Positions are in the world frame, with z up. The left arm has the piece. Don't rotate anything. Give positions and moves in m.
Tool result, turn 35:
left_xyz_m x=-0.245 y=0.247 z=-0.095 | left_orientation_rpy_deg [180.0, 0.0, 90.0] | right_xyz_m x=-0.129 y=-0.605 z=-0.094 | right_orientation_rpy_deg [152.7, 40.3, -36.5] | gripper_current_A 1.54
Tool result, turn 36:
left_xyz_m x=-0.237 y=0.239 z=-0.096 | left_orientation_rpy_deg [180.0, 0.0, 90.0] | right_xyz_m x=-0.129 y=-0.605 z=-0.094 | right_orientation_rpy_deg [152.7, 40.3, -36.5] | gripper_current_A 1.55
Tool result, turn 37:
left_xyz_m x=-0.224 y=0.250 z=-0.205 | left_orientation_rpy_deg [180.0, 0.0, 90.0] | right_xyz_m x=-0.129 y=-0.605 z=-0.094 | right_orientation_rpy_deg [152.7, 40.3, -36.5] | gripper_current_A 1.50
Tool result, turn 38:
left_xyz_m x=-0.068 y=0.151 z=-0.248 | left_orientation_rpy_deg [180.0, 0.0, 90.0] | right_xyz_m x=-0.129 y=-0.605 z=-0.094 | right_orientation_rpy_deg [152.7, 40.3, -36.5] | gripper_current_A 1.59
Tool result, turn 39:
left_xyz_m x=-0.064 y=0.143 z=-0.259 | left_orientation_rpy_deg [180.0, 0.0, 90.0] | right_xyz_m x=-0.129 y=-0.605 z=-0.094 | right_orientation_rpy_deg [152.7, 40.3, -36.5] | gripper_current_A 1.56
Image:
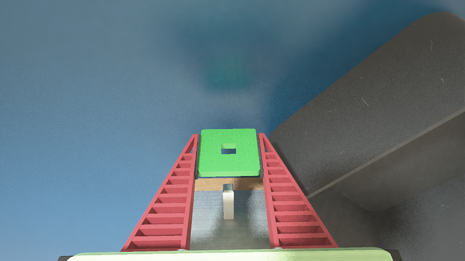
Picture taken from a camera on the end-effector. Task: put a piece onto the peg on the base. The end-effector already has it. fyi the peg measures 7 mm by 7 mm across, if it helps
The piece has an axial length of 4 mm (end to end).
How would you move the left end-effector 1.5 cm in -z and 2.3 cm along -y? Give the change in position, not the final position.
x=0.000 y=-0.023 z=-0.015
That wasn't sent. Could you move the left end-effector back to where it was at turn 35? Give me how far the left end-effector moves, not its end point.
x=-0.181 y=0.104 z=0.164
